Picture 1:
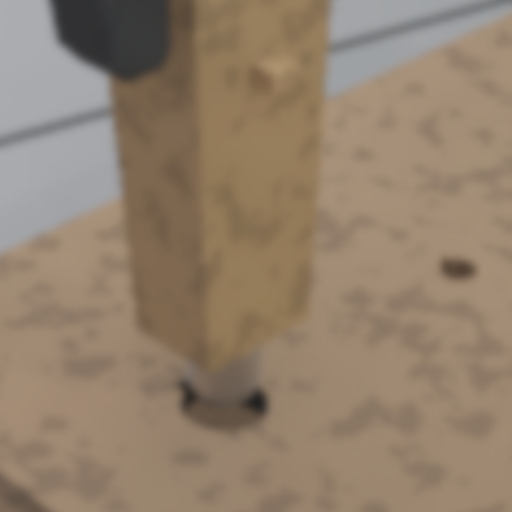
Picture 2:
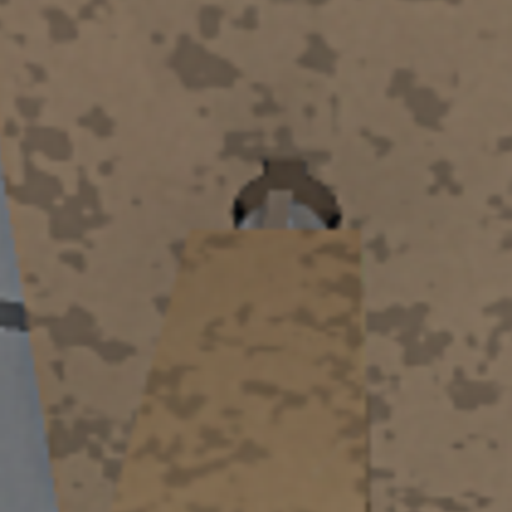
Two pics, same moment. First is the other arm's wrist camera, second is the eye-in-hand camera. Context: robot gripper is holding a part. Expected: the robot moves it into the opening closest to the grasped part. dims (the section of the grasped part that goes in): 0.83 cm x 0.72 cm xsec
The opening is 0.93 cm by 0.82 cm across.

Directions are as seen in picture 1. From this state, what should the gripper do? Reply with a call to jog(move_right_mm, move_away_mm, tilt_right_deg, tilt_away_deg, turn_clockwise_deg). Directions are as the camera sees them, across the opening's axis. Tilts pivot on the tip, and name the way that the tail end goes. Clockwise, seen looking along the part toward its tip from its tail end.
jog(0.0, 0.0, 0, 0, 0)
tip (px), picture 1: (224, 389)
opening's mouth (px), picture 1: (225, 403)
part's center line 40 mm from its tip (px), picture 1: (215, 5)
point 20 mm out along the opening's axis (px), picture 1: (220, 220)
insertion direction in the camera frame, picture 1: [0.05, 0.93, 0.35]
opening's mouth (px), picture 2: (286, 216)
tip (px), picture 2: (285, 227)
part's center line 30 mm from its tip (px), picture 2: (256, 478)
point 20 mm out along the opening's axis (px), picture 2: (268, 373)
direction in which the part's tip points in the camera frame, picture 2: [0.01, -0.65, 0.76]
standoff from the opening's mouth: 0.0015 m
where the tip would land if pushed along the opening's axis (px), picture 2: (286, 216)
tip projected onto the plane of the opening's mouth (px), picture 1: (225, 403)

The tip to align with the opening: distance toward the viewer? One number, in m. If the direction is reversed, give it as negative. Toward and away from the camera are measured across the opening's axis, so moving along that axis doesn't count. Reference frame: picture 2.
0.0000
